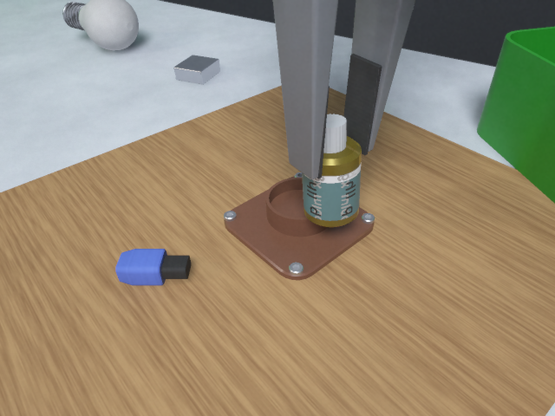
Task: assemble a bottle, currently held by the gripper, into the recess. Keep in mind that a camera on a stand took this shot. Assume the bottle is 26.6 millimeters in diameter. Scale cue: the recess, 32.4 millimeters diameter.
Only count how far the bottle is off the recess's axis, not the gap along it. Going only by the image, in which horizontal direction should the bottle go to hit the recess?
Leftward

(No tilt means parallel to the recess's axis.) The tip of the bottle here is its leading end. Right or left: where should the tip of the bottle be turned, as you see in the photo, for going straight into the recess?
left

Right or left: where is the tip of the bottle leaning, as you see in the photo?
right

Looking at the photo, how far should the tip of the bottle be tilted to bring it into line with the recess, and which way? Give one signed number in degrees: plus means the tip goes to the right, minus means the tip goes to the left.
-3.6°

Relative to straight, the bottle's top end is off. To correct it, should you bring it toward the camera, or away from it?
toward

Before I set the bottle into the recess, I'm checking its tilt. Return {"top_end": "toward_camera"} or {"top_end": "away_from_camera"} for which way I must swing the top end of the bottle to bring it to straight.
{"top_end": "toward_camera"}

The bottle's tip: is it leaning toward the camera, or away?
toward

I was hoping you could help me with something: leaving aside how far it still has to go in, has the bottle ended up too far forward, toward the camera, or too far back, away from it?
forward

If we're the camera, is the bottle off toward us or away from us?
toward us
